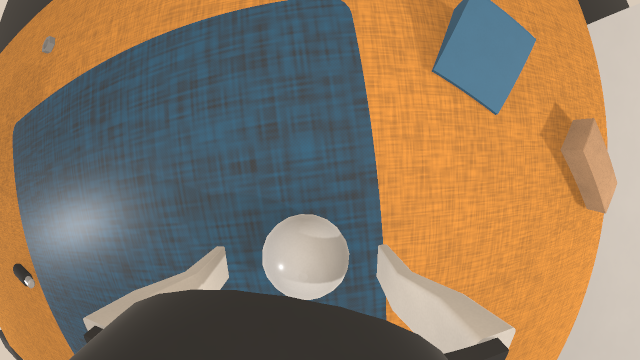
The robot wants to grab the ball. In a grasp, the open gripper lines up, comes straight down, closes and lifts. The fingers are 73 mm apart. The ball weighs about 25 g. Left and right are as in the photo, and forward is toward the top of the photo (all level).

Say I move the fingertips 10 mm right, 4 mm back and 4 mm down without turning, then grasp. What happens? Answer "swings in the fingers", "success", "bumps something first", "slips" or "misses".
success

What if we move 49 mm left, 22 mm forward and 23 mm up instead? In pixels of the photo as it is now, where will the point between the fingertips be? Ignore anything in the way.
(175, 231)

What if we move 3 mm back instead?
(300, 270)
